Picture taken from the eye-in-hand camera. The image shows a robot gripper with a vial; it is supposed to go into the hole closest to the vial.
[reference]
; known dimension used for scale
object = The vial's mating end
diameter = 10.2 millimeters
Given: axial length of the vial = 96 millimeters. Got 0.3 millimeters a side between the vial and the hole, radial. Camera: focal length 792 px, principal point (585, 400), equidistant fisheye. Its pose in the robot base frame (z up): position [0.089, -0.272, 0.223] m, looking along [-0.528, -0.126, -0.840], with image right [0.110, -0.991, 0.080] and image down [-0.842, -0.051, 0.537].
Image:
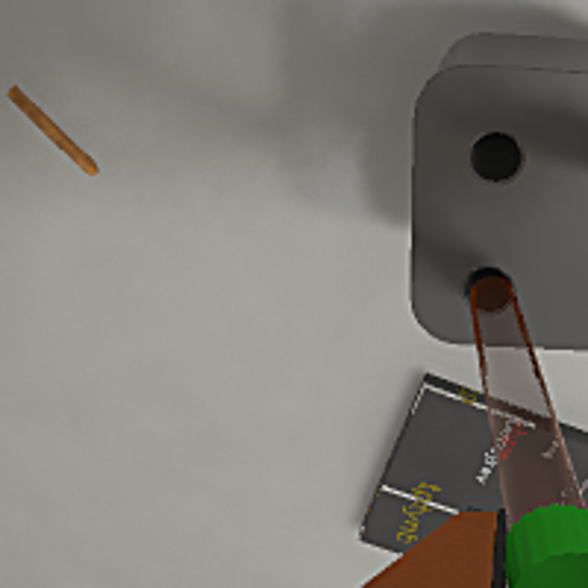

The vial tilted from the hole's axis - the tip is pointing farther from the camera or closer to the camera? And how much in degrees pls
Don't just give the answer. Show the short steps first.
Tip at (492, 296)
50 mm back along its center line: (518, 404)
If it were straight, that would be at (485, 428)
The difference has a component of 23.8 px closer to the camera
At about 5.19 px/mm, that's 23.8 / 5.19 = 4.6 mm
Its tail end leans asin(4.6 / 50) = 5° that way, so its tip points farther from the camera
=> farther, 5°
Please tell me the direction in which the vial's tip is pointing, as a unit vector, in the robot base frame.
[-0.09, 0.10, -0.99]
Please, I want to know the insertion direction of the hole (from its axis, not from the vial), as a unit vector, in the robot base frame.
[0.00, 0.00, -1.00]
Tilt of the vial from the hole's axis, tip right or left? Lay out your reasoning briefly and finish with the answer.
Tip at (492, 296)
50 mm back along its center line: (518, 404)
If it were straight, that would be at (485, 428)
The difference has a component of 31.5 px right
At about 6.23 px/mm, that's 31.5 / 6.23 = 5.1 mm
Its tail end leans asin(5.1 / 50) = 6° that way, so its tip points left
=> left
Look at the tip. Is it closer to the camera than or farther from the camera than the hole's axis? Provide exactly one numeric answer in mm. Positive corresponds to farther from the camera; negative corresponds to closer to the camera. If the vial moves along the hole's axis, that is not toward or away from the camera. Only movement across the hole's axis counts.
-1.0
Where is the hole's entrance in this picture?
(488, 291)
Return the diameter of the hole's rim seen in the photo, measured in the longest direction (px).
48 px
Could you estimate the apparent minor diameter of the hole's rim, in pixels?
43 px
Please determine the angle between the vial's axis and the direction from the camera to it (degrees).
21°
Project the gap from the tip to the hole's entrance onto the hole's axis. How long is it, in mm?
4.9 mm
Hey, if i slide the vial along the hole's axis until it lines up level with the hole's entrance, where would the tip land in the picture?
(492, 287)
